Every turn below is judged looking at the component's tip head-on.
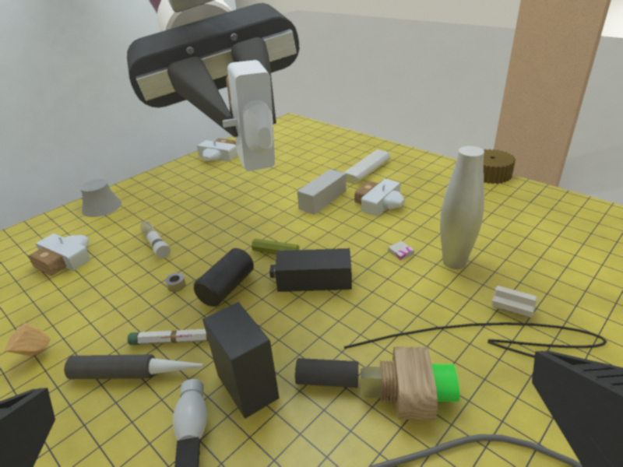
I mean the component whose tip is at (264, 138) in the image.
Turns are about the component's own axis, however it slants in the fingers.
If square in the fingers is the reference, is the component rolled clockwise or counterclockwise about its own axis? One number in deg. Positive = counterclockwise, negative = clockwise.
-11

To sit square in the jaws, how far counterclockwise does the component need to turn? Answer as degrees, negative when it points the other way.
11
